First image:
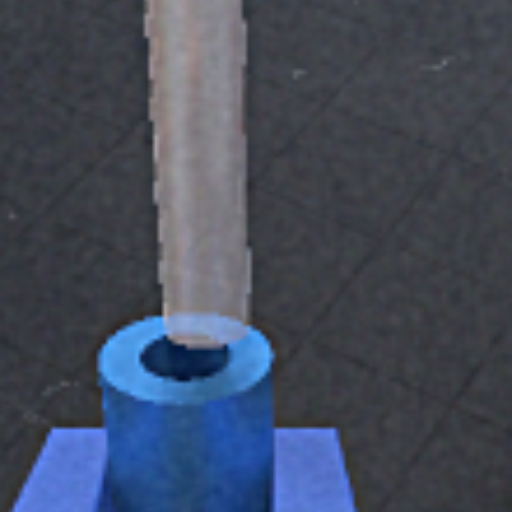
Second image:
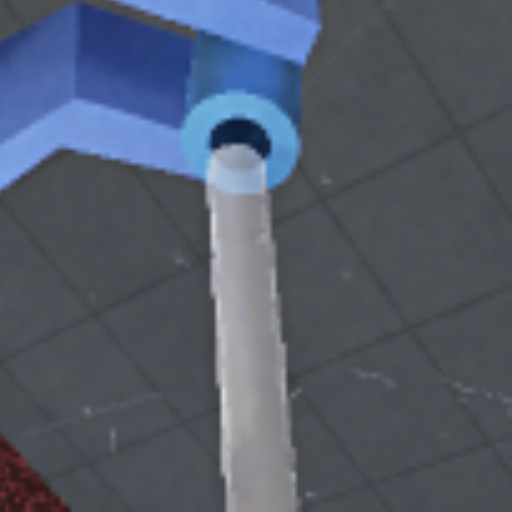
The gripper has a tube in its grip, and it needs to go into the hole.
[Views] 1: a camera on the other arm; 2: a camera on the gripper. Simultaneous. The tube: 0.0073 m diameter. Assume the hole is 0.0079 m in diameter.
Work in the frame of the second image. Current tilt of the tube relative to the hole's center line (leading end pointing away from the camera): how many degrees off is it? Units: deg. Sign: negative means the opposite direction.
-1
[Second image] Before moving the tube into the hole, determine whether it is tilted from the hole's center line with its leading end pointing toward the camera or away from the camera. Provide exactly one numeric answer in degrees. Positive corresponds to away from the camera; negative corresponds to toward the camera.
-1
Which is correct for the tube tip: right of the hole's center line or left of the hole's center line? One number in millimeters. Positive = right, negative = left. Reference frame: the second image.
-0.2
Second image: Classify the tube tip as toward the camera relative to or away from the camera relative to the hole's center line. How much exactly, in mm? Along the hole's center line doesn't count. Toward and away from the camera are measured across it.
Away, 1.9 mm
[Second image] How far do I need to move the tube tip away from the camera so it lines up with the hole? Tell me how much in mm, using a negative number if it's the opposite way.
-1.9
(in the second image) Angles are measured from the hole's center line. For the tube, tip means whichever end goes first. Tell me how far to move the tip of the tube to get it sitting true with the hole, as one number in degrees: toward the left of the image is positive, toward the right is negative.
-6°
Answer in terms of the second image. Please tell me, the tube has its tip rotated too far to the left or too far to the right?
Too far to the left.
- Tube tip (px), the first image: (206, 328)
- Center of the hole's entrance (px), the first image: (185, 356)
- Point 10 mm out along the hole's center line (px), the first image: (180, 251)
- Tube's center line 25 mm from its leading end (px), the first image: (195, 26)
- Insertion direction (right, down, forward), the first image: [0.00, 0.80, 0.59]
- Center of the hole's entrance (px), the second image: (240, 144)
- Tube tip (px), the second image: (236, 168)
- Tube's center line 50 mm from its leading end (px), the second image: (258, 455)
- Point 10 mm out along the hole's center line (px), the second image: (235, 190)
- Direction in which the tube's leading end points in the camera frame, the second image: [-0.13, -0.78, 0.61]
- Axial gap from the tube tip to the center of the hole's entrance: 2.5 mm
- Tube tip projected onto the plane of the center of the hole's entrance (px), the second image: (237, 157)
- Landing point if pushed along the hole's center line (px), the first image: (207, 354)
